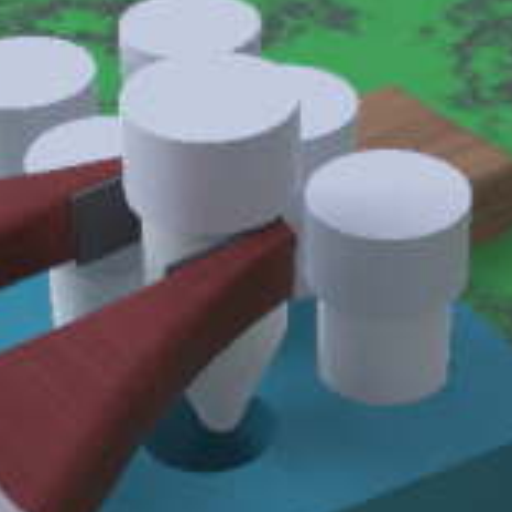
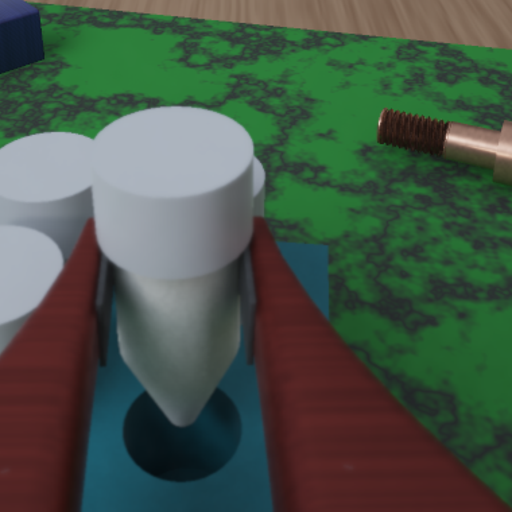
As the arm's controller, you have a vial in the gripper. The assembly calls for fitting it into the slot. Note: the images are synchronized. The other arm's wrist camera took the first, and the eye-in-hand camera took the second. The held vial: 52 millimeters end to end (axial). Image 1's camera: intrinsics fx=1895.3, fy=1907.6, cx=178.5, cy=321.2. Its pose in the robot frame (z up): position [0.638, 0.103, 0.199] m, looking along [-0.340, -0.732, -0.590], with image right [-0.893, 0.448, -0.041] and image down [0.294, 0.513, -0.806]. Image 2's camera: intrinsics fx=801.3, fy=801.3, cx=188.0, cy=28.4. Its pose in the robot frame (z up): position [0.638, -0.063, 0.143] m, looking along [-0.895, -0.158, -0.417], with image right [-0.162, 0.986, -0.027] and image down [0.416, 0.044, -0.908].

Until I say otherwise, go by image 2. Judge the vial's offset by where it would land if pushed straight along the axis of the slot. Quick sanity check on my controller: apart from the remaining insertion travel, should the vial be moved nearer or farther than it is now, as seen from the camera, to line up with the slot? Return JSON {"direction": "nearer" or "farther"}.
{"direction": "nearer"}
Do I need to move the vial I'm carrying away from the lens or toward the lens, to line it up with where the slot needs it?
I need to move it toward the lens.
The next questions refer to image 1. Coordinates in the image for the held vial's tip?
x=220, y=420
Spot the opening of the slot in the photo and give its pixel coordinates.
x=207, y=427
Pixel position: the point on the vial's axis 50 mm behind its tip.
x=209, y=109
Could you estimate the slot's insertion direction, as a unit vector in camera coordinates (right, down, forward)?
[0.04, 0.81, 0.59]
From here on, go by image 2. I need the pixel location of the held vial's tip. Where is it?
x=182, y=414
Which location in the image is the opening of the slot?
x=182, y=426
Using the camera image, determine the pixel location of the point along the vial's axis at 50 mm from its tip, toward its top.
x=172, y=160
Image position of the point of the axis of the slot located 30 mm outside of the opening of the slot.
x=176, y=284
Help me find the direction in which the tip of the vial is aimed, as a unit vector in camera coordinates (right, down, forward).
[0.03, 0.91, 0.42]
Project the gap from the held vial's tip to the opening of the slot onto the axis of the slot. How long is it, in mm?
0 mm
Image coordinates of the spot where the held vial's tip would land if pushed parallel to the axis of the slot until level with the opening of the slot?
x=182, y=414
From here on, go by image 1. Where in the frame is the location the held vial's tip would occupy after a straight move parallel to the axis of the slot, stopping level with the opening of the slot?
x=220, y=421
